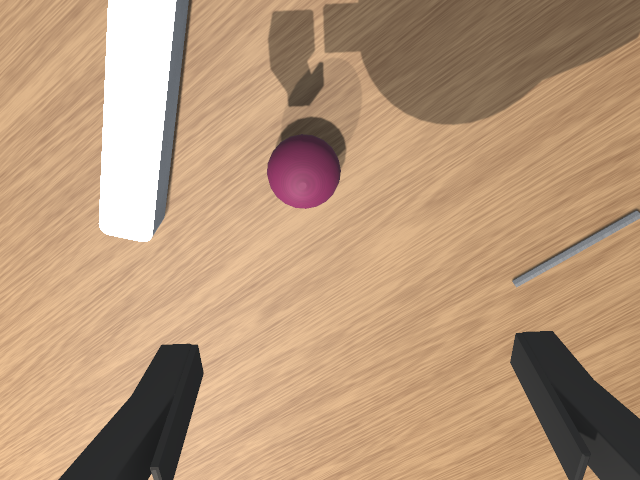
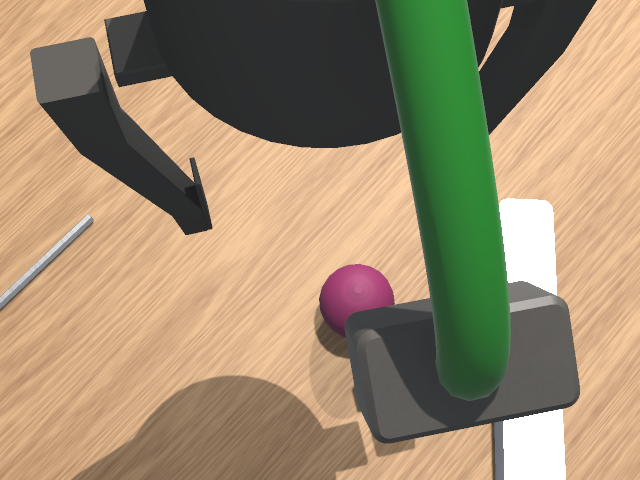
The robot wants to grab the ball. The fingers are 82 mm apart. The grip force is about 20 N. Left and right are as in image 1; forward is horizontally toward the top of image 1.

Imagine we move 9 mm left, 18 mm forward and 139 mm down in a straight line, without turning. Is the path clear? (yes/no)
yes
